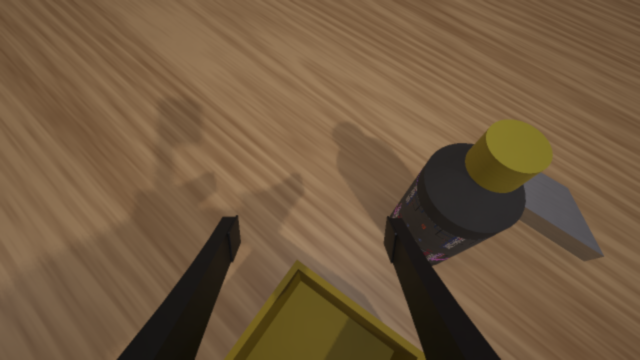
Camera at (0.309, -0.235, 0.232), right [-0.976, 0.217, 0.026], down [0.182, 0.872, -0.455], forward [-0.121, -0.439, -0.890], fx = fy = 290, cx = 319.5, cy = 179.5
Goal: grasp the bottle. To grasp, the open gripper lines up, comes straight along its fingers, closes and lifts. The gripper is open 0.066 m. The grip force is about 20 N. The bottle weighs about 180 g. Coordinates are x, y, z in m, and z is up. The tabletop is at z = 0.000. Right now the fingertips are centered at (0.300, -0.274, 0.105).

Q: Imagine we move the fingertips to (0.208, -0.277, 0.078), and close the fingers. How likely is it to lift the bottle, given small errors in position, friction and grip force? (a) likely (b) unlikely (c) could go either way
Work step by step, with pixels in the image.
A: Open fingertips: (410, 204) and (523, 205)
Their height above the table: 0.078 m
Way in: clear.
The fingers overlap it by 0.024 m from their tips.
Width at the pads: 0.054 m
Once gripped, the pads press on it about 5° from head-on.
Weight: about 180 g
Center of mass: (446, 208)
The pads can hold that.
Answer: a

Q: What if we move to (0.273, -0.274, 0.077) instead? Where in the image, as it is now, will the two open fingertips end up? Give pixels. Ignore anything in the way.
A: (301, 232) and (420, 233)

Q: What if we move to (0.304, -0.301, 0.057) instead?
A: (246, 211) and (350, 212)

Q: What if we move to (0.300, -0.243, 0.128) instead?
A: (233, 293) and (428, 294)

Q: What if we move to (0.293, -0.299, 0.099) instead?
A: (251, 182) and (380, 183)

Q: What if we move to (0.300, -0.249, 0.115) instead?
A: (240, 282) and (411, 282)

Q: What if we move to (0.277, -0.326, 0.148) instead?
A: (262, 63) and (423, 66)

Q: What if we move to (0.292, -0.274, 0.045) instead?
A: (273, 254) and (377, 255)

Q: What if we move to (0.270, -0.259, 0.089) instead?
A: (312, 253) and (445, 254)
